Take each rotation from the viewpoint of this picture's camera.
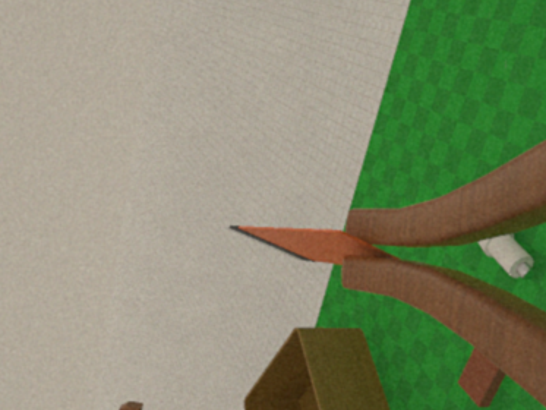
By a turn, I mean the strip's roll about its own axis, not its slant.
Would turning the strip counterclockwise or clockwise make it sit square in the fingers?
counterclockwise
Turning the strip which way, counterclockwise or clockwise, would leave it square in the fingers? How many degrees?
counterclockwise, 17°
